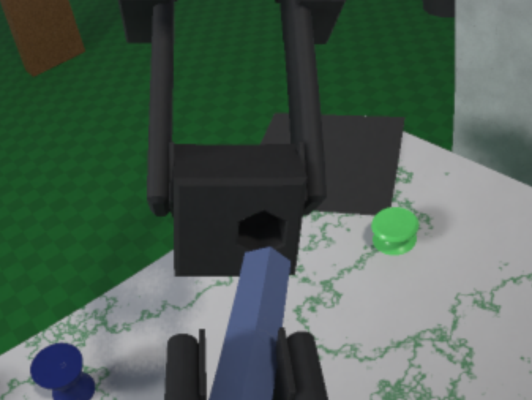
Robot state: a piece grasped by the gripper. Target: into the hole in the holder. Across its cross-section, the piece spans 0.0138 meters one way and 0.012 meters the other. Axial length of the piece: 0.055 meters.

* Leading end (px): (265, 267)
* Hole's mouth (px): (261, 233)
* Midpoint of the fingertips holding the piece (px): (238, 365)
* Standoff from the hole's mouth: 12 mm
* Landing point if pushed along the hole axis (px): (260, 240)
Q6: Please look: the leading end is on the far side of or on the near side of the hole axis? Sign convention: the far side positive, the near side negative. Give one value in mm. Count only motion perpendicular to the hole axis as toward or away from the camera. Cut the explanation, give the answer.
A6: +2
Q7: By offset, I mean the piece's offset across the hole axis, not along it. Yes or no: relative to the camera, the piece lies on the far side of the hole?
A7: Yes
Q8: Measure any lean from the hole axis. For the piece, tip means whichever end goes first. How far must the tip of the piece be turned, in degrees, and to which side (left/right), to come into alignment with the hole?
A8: 12 degrees, left
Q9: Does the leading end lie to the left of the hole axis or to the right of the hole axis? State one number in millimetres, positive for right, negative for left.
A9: -1
